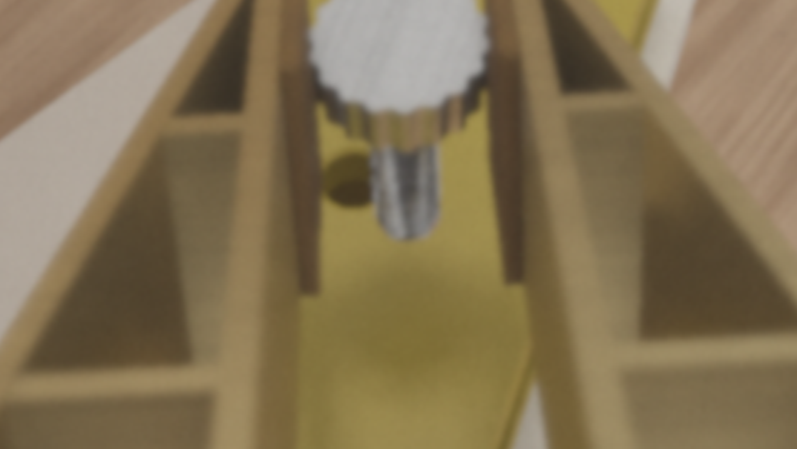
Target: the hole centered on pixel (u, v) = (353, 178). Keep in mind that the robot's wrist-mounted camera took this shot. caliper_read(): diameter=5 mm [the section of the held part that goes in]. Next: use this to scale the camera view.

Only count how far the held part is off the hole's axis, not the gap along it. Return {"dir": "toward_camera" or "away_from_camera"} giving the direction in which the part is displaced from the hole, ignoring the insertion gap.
{"dir": "toward_camera"}
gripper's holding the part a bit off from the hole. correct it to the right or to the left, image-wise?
to the left
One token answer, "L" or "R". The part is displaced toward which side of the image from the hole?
R
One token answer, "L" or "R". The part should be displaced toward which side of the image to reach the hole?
L
